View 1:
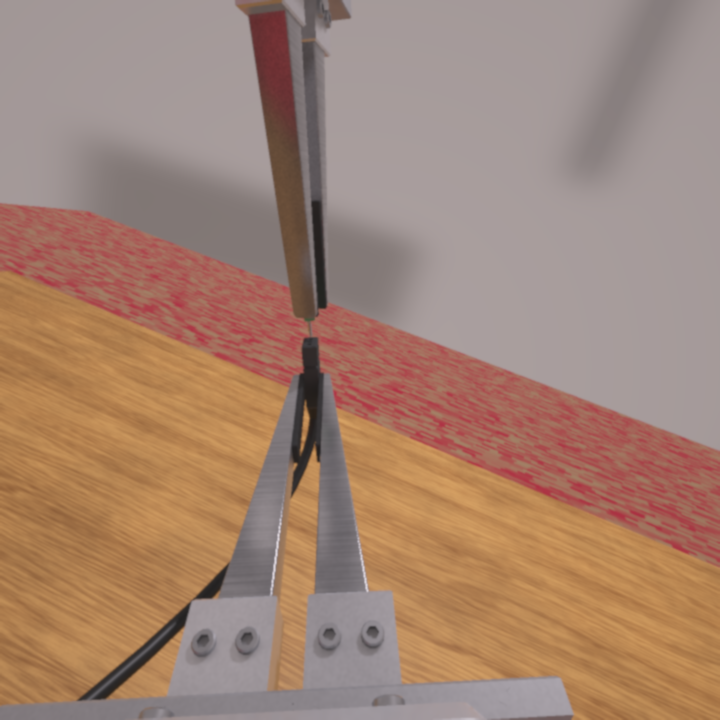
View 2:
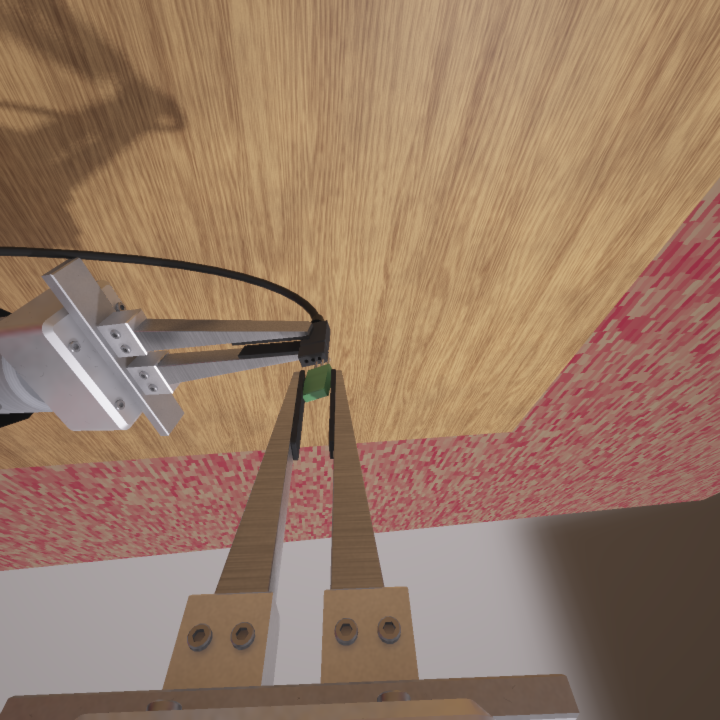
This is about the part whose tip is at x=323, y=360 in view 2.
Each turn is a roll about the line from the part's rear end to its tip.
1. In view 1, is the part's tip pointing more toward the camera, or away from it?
away
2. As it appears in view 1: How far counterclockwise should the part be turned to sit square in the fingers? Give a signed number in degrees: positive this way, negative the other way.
-23
